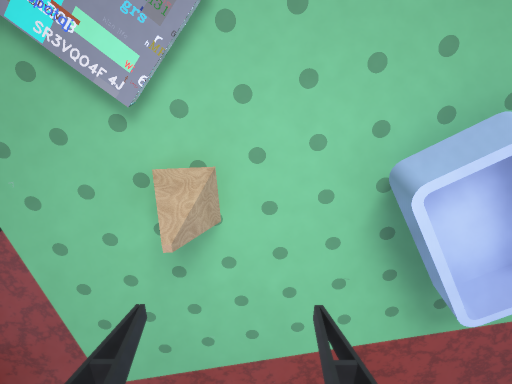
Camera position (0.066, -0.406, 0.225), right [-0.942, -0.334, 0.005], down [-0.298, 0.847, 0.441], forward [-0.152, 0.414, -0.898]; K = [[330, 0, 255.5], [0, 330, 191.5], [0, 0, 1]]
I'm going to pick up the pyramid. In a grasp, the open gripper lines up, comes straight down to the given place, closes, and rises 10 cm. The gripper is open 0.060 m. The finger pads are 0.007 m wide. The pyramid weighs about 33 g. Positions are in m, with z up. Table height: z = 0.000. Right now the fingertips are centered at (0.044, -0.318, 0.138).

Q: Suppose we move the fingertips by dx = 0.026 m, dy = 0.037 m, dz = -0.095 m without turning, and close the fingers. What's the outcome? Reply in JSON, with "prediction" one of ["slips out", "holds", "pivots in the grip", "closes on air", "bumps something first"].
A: {"prediction": "holds"}

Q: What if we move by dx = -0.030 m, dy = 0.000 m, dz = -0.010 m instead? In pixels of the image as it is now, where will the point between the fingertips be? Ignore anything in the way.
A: (302, 310)

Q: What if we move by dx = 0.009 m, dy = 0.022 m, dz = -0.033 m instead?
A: (201, 286)

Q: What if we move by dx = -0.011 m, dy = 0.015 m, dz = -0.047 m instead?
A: (247, 266)

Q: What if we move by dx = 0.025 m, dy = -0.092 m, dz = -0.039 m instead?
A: (250, 15)

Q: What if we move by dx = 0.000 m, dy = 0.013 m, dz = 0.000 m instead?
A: (219, 335)

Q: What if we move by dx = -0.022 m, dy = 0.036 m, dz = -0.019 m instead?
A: (253, 345)

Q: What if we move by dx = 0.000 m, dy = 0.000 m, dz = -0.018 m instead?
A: (233, 276)
